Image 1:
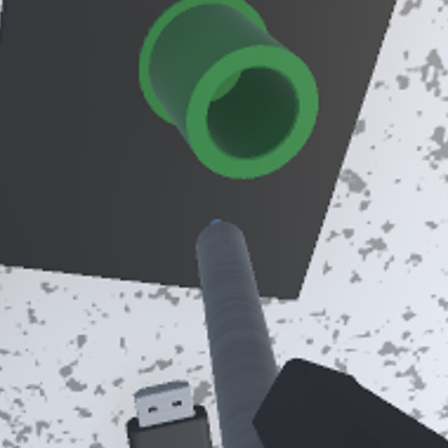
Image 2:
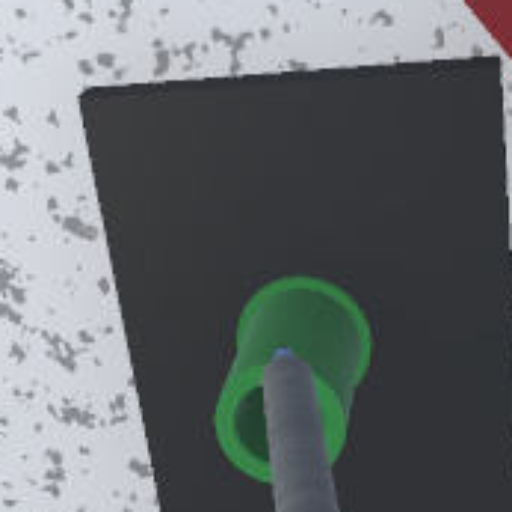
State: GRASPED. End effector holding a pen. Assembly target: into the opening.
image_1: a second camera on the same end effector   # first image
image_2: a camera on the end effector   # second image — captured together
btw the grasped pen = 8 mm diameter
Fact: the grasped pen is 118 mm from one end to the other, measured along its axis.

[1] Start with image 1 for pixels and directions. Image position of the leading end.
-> (215, 220)
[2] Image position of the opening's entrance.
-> (252, 114)
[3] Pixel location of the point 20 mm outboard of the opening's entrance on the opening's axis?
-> (281, 146)
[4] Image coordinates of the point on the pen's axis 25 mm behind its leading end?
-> (224, 266)
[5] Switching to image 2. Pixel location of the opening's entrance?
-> (280, 425)
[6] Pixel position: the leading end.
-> (282, 346)
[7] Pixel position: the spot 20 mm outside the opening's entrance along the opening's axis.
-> (266, 473)
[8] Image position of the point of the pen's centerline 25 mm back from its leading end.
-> (291, 405)
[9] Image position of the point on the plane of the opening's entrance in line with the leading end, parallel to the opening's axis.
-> (288, 330)
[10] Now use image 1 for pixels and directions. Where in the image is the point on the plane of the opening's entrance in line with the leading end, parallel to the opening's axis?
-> (206, 205)
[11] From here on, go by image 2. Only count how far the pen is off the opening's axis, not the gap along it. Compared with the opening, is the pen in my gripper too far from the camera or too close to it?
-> It's too close to the camera.
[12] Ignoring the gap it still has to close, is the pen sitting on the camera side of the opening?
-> Yes
